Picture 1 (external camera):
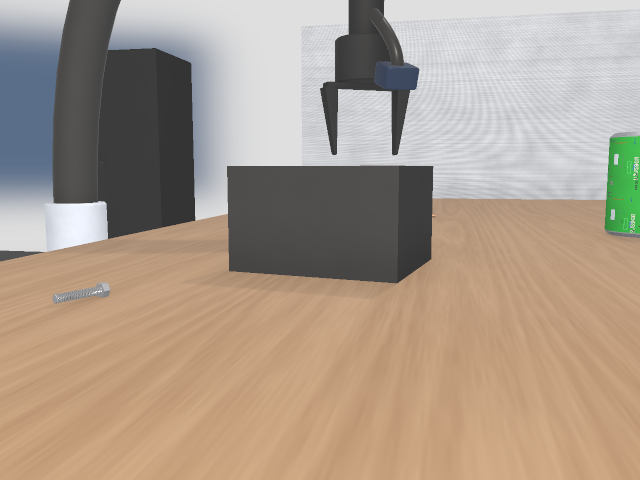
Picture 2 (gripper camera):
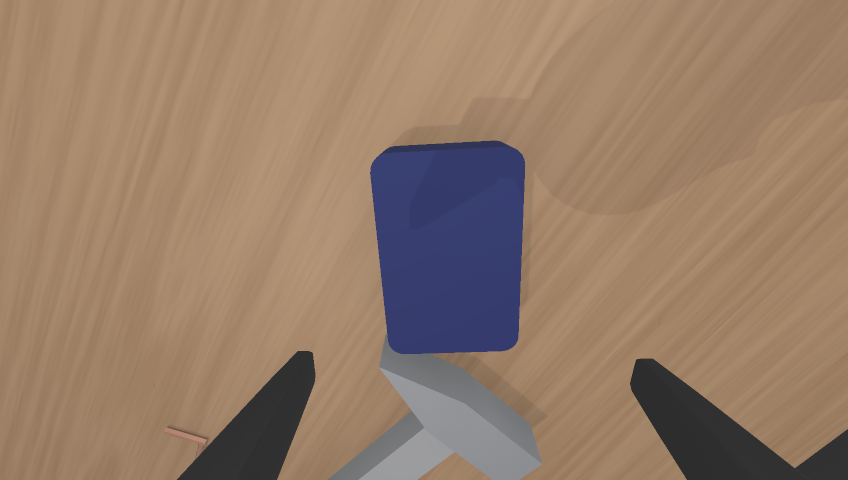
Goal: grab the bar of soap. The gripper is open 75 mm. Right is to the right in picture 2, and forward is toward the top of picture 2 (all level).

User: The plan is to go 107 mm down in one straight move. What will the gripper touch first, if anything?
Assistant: The table
